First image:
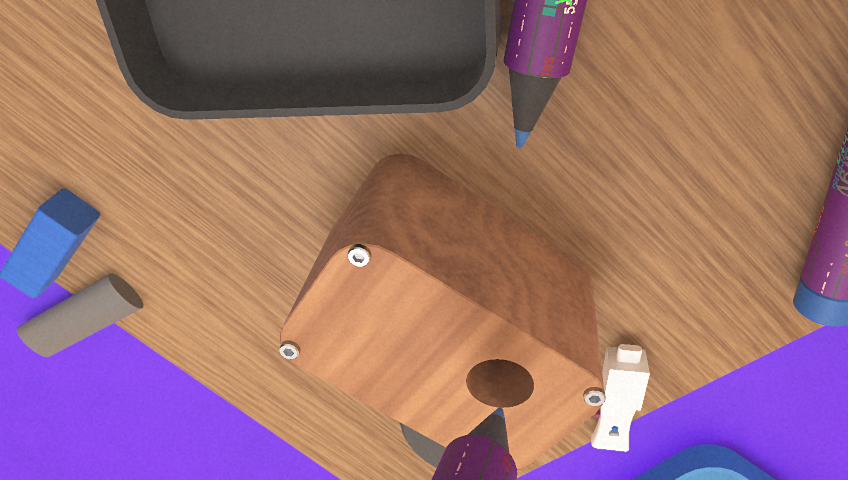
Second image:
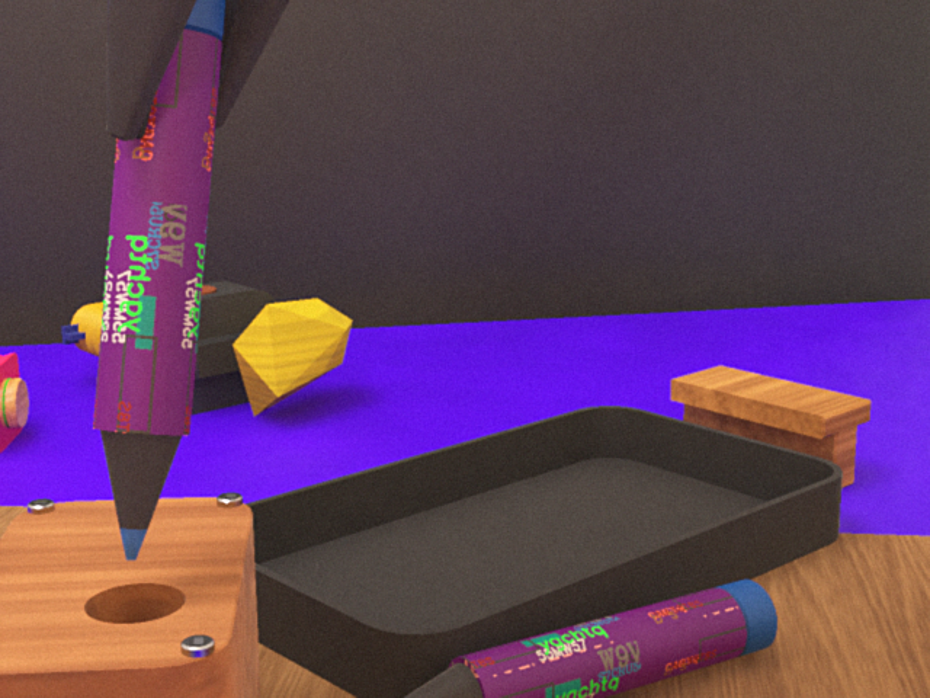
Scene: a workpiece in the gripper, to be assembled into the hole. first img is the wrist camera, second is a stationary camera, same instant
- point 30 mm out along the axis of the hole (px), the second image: (125, 454)
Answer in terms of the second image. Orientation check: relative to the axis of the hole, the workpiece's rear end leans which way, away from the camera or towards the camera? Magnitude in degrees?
14 degrees away
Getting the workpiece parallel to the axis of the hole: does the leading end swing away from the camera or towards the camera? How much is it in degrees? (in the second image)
14 degrees away
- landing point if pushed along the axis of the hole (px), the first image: (502, 385)
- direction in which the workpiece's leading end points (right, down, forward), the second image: [-0.08, 1.00, -0.03]
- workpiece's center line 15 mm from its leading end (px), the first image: (488, 443)
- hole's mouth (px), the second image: (135, 602)
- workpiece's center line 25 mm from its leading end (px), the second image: (141, 429)
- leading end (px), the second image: (131, 560)
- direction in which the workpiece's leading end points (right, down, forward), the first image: [0.31, -0.32, 0.90]
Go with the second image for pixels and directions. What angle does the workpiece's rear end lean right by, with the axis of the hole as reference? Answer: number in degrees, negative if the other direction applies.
8
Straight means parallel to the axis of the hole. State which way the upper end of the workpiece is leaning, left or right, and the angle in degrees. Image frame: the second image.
Right, 8 degrees
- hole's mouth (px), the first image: (499, 384)
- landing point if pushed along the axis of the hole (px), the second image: (133, 604)
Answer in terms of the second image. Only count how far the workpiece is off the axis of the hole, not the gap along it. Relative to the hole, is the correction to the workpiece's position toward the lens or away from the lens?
Away from the lens
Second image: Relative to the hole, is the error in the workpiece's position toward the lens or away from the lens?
Toward the lens
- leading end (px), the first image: (500, 410)
